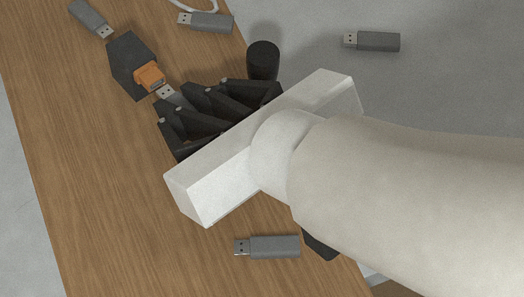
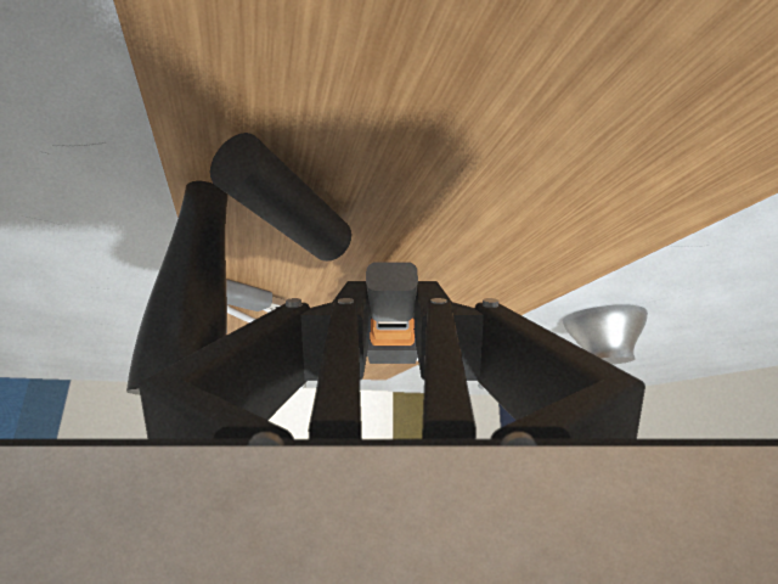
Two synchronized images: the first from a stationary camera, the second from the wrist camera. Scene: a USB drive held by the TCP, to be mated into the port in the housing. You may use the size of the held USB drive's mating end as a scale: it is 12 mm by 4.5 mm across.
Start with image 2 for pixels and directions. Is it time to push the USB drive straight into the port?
Yes. It's lined up and straight, so slide it straight in.

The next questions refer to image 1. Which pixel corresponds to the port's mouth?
(157,84)

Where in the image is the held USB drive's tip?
(161,88)

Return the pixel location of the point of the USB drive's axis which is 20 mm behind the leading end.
(177,105)

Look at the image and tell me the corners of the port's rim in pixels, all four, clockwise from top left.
(150,86), (163,78), (163,82), (151,90)

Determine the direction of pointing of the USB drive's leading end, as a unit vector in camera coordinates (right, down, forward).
[-0.64, -0.65, 0.40]

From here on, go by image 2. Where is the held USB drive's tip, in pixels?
(392,318)

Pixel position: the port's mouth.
(392,322)

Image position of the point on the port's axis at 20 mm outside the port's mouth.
(392,308)

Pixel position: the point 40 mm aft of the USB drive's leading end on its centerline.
(392,285)

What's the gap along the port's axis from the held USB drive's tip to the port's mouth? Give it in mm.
6.1 mm

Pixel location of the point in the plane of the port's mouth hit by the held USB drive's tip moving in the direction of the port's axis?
(392,322)

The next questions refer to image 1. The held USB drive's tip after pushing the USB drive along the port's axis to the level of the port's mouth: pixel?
(157,84)
